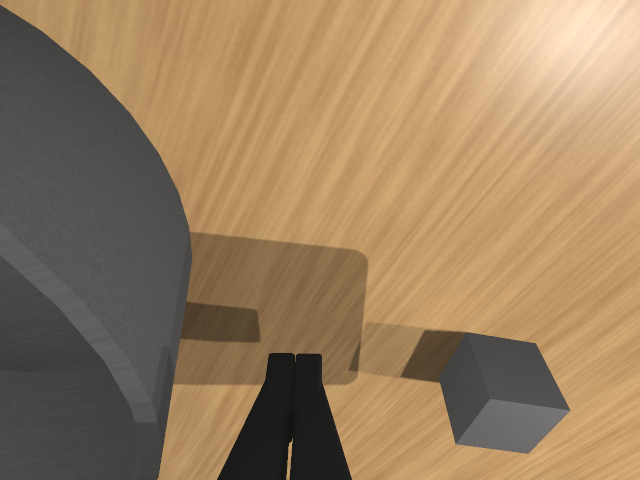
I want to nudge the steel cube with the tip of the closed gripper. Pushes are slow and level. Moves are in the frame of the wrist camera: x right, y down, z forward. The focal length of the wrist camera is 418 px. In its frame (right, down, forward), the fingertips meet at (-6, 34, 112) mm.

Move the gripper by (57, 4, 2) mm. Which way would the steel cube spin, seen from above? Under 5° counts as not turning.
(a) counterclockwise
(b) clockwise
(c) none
b
